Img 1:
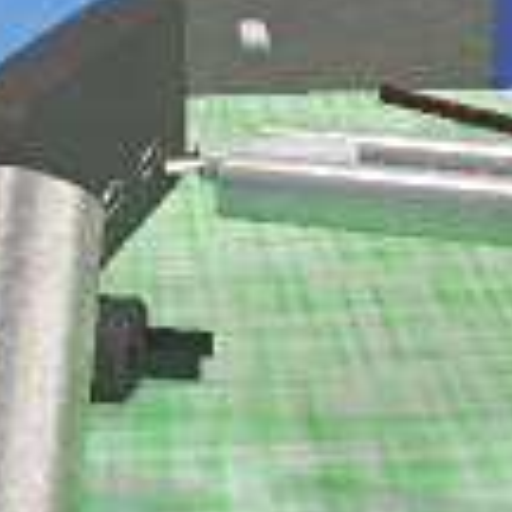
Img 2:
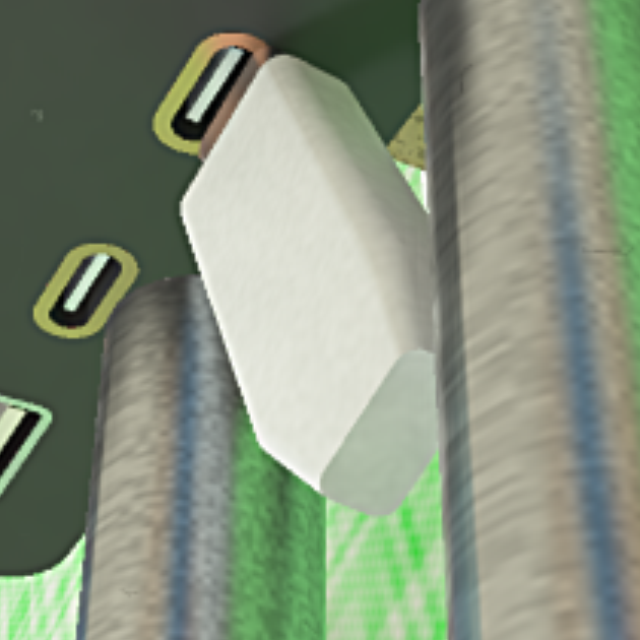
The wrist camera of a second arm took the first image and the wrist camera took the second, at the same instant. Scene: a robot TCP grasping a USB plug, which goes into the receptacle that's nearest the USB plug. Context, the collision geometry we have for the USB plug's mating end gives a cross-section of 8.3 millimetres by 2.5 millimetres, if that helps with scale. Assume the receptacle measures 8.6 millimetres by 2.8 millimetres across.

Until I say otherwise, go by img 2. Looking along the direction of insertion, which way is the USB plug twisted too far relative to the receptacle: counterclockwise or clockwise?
clockwise

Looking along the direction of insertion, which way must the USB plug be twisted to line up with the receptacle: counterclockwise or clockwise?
counterclockwise

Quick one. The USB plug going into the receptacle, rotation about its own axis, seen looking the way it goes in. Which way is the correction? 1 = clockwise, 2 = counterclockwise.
2

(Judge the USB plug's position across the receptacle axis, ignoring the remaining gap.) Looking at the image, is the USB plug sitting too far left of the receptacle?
No

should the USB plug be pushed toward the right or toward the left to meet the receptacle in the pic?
toward the left

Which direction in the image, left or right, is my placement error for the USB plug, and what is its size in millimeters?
Right, 1.8 mm

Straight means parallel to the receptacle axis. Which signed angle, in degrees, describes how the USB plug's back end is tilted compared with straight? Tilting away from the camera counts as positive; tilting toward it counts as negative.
-25°

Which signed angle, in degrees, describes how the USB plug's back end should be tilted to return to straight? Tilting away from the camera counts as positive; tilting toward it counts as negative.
+25°

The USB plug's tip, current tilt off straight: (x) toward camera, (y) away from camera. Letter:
y

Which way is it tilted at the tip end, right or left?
left

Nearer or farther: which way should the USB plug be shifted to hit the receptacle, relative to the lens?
Farther
